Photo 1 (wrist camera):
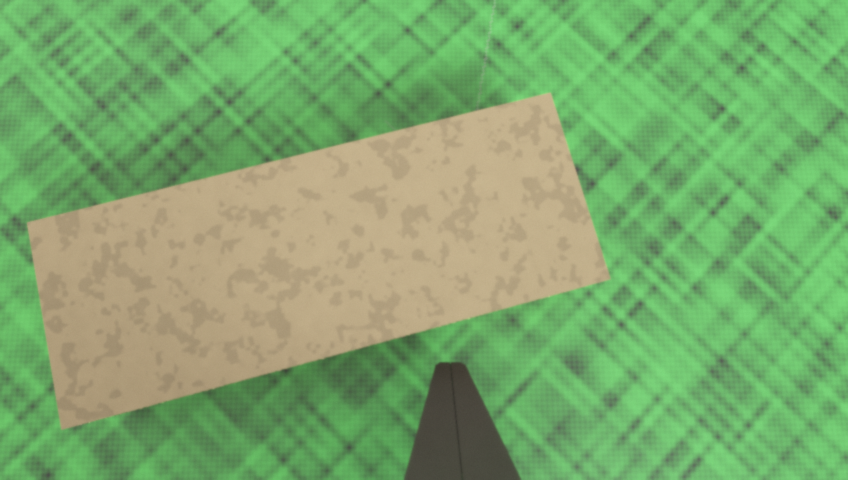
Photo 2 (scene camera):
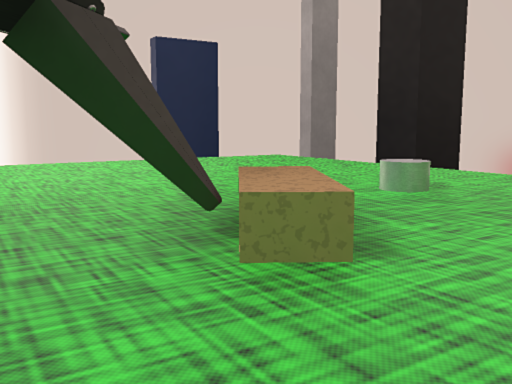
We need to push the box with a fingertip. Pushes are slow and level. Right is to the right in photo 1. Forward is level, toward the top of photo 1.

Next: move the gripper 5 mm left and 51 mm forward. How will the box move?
It slides, and turns counterclockwise by about 35° (seen from above).

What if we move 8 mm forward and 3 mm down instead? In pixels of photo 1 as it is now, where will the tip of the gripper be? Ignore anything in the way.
[448, 337]

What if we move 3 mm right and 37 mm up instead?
[484, 383]

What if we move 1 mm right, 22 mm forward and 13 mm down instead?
[449, 284]

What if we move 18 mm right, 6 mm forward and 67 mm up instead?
[628, 354]
